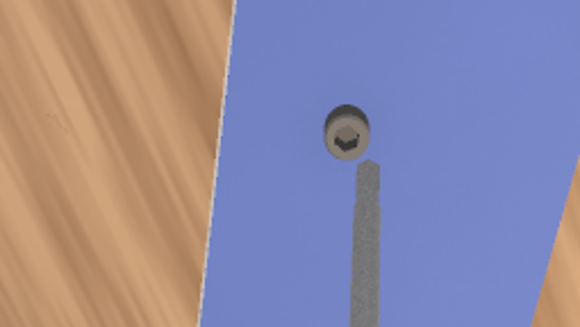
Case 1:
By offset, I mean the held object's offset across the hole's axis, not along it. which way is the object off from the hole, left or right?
right

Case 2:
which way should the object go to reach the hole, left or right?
left

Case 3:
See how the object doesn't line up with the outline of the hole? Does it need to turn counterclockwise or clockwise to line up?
clockwise

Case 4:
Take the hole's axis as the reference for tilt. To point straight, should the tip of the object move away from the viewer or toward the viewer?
away
